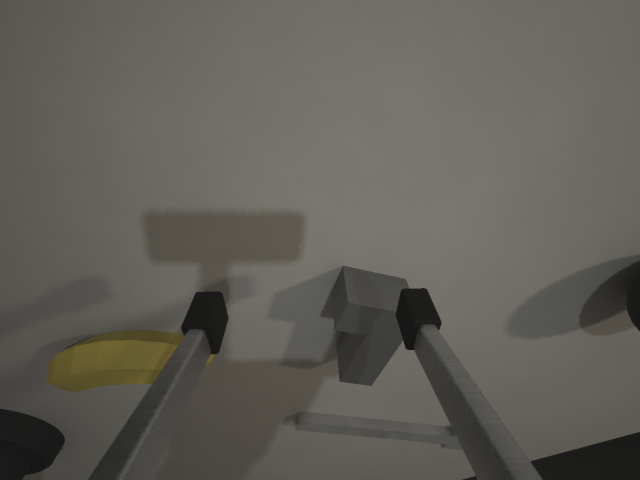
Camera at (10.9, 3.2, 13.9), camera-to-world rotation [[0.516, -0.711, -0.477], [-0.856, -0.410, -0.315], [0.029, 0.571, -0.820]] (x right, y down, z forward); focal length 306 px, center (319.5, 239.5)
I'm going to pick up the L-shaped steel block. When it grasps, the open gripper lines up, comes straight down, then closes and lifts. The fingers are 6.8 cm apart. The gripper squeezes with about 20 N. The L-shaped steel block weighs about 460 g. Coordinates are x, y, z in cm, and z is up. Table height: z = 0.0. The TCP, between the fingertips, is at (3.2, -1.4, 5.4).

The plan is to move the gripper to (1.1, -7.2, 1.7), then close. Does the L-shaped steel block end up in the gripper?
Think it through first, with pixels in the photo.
Open fingertips: (321, 313) and (435, 311)
Their height above the table: 1.7 cm
Way in: clear.
The fingers overlap it by 1.3 cm from their tips.
Width at the pads: 4.4 cm
Once gripped, the pads press on it about 10° from head-on.
Weight: about 460 g
Center of mass: (368, 325), 1.4 cm horizontally from the middle of where it's gripped
The pads can hold that.
Answer: Yes.

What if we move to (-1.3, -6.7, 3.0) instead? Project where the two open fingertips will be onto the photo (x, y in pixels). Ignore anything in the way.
(293, 352) and (408, 350)

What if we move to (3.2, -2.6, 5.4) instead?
(254, 315) and (420, 312)

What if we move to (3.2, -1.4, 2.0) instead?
(241, 252) and (380, 250)

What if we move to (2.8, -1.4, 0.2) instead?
(244, 238) and (370, 237)

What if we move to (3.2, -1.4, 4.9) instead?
(228, 296) and (394, 293)

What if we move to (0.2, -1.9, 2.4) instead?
(228, 300) and (357, 297)

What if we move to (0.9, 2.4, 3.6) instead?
(133, 277) and (288, 274)
